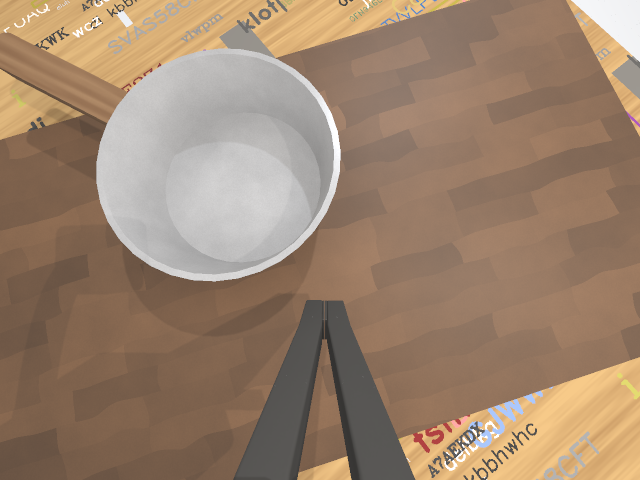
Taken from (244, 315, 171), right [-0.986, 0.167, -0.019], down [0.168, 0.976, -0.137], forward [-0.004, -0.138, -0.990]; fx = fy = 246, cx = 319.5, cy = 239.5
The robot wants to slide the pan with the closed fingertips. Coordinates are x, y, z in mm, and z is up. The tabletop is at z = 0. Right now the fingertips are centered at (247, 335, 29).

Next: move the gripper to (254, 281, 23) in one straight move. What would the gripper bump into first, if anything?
The pan

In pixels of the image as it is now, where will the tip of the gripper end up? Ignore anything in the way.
(299, 221)

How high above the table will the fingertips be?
23 mm

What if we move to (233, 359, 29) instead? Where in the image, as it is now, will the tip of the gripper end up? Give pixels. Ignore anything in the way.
(357, 349)

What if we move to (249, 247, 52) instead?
(292, 143)
